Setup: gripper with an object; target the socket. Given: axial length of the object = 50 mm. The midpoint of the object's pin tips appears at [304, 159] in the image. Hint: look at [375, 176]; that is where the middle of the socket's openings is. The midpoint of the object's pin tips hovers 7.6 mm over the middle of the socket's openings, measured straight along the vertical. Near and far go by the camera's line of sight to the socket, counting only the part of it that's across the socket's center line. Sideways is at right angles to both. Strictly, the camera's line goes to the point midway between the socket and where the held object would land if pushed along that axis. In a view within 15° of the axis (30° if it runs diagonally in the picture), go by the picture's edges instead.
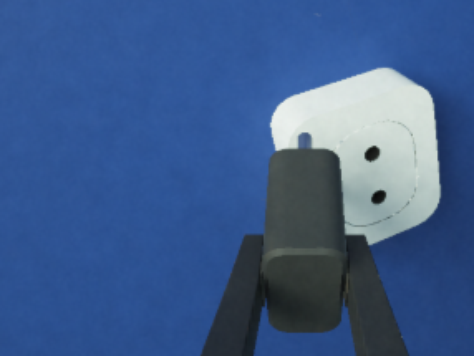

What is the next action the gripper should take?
Tilt the object's tail end 24 degrees right and 2 degrees toward the camera, pivoting on its leading end. Turn it 9 degrees counterclockwise, as seen from its tail end. Shift the object 14.3 mm right and 30.1 mm away from the camera. Then push it straight in.
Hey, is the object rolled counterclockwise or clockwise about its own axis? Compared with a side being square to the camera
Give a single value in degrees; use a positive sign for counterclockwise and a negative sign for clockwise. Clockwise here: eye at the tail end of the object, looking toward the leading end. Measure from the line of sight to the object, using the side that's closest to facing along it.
0
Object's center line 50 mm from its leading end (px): [304, 297]
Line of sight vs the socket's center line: 40 degrees
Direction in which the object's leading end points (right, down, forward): [0.00, -0.56, 0.83]
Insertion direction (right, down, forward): [-0.33, -0.30, 0.90]
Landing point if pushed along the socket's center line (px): [297, 148]
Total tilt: 25 degrees
